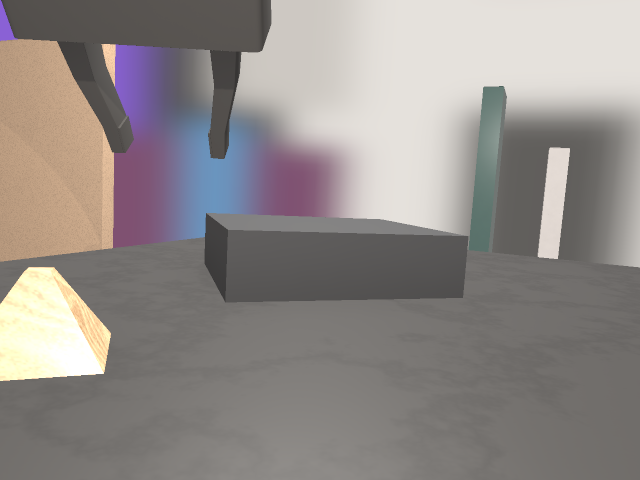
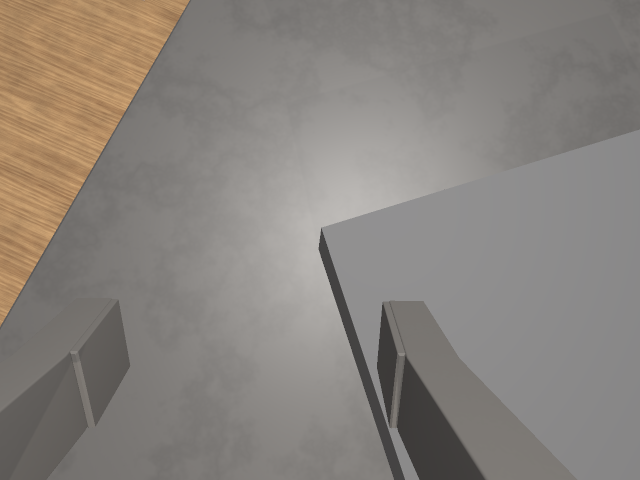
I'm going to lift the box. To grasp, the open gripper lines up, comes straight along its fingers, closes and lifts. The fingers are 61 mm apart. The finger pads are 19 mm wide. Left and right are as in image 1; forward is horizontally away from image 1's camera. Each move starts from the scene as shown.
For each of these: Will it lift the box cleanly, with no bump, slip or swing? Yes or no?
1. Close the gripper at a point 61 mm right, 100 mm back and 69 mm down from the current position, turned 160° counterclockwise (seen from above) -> No
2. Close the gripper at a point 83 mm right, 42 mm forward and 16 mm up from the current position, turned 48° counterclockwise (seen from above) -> No
